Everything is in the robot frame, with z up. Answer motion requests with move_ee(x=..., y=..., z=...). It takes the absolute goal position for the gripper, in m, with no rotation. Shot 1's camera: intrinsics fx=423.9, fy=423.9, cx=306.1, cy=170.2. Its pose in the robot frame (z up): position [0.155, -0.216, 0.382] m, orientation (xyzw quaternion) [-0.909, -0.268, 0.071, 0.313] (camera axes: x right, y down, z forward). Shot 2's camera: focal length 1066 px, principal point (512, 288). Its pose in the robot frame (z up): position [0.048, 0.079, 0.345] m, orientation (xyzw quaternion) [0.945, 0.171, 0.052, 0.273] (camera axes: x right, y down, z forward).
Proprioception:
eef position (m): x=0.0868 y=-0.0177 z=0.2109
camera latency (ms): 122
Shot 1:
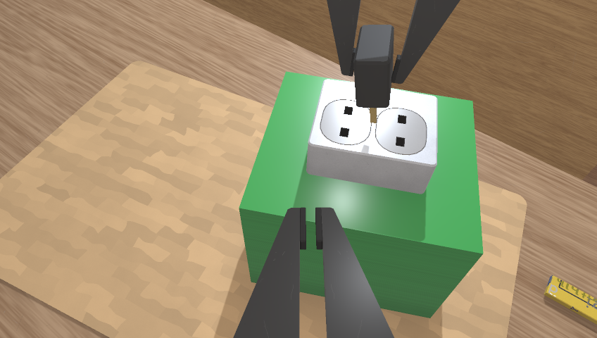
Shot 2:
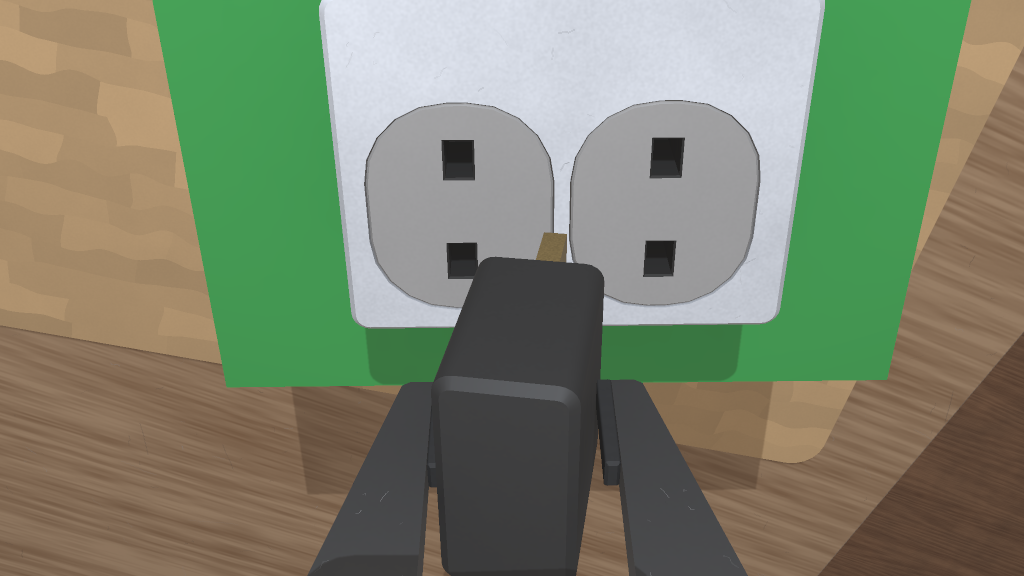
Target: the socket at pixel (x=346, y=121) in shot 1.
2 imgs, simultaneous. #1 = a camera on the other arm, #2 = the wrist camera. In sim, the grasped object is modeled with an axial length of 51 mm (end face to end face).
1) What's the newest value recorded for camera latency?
122 ms
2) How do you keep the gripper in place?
move_ee(x=0.0868, y=-0.0177, z=0.2109)
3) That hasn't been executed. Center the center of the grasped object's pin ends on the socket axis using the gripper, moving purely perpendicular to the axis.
move_ee(x=0.0683, y=-0.0182, z=0.2109)
